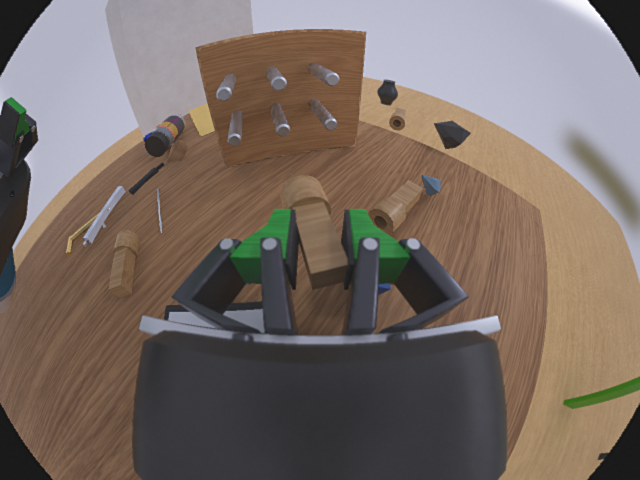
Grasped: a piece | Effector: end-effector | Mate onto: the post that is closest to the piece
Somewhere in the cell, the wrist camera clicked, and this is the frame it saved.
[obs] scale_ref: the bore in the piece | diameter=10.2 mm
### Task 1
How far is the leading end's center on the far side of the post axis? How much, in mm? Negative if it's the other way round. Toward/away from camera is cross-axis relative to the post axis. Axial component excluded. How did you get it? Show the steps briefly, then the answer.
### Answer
Leading end at (301, 192), post at (283, 131)
Gap along the axis ≈ 55.5 mm
Pushed straight on, it lands at (284, 141)
Its miss has a component of 10.3 px farther from the camera
Scale that way ≈ 1.29 px/mm
Offset = 10.3 / 1.29 = 8.0 mm
So: 8.0

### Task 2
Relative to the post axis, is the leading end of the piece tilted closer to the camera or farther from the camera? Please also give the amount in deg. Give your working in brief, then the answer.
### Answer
Leading end at (301, 192)
30 mm back along its center line: (316, 238)
If it were straight, that would be at (316, 240)
The difference has a component of 1.3 px closer to the camera
At about 1.45 px/mm, that's 1.3 / 1.45 = 0.9 mm
Its back end leans asin(0.9 / 30) = 2° that way, so its leading end points farther from the camera
So: Farther, 2°

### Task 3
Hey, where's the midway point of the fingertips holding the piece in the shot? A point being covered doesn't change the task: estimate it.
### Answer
(320, 225)

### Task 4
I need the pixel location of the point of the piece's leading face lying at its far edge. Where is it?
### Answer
(305, 206)

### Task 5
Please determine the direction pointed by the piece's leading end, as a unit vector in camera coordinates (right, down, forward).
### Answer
[-0.26, -0.75, 0.60]

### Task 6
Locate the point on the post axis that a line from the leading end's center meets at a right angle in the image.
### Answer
(300, 179)
